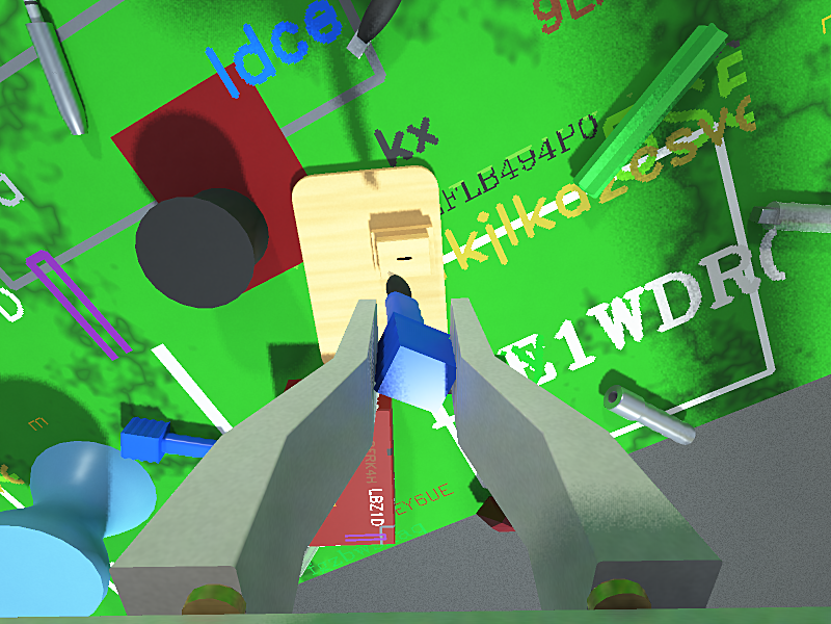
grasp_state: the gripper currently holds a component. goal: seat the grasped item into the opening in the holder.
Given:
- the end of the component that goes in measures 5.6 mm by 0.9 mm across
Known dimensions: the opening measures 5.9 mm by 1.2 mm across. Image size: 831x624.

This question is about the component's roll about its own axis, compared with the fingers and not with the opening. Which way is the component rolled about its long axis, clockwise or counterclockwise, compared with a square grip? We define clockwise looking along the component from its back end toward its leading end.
Clockwise
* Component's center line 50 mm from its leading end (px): (408, 334)

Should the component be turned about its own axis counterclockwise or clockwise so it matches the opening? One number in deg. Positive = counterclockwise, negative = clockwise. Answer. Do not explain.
30.6

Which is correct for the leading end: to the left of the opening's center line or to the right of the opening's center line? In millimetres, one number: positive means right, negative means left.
-3.5

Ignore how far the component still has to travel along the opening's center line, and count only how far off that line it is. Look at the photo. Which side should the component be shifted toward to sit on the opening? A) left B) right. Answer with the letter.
B
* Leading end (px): (394, 274)
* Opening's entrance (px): (404, 258)

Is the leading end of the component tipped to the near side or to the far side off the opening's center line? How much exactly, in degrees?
Far side, 2.8 degrees

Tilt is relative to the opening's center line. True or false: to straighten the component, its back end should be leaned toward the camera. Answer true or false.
false
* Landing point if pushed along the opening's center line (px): (395, 256)
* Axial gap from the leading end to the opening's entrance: 20.7 mm

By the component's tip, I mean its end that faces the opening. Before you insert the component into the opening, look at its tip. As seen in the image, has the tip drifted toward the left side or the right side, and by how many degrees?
The left side, 4.2 degrees

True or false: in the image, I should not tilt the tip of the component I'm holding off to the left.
True
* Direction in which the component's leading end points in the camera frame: [-0.11, -0.36, 0.93]
